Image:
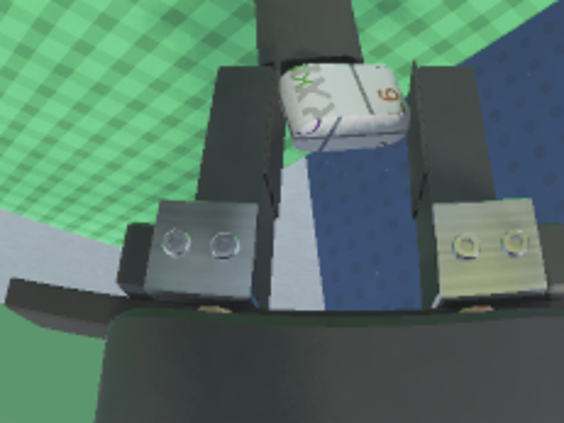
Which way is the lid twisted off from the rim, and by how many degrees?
Clockwise, 22°

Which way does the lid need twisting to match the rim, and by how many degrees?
Counterclockwise, 22°

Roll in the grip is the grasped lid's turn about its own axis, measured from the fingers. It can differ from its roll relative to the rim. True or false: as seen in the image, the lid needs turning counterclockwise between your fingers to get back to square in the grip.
True

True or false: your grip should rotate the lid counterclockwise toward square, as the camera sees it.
True

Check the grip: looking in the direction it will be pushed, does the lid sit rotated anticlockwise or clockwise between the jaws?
It sits rotated clockwise between the jaws.

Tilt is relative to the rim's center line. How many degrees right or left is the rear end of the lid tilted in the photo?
10° right.

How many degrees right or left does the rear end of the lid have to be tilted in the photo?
10° left.

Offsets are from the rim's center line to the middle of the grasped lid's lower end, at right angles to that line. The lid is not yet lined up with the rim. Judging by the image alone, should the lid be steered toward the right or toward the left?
Toward the left
